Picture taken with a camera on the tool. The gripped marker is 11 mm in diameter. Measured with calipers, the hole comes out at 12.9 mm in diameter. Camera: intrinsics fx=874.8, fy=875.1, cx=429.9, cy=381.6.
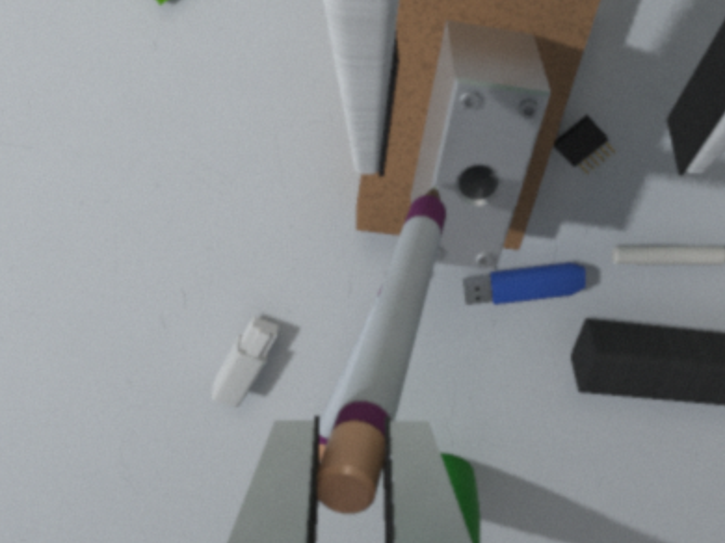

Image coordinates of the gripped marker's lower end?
(435, 187)
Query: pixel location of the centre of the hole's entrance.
(478, 185)
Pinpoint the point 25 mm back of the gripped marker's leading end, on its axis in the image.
(426, 218)
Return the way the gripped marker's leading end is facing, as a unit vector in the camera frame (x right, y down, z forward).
[0.11, -0.54, 0.83]
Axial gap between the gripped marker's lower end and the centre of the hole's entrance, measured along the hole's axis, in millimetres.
2.3 mm
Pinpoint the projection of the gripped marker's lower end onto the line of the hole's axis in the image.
(479, 189)
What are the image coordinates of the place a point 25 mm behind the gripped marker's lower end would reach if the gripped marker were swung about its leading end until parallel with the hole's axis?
(440, 235)
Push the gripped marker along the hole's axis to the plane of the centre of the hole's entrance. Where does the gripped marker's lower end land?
(435, 183)
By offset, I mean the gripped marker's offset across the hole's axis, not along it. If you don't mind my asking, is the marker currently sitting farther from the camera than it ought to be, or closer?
closer
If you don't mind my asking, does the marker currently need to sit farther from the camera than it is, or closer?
farther
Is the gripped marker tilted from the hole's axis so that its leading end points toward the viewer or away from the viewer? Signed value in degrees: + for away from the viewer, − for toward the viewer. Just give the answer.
14
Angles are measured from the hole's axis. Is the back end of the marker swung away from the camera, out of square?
No
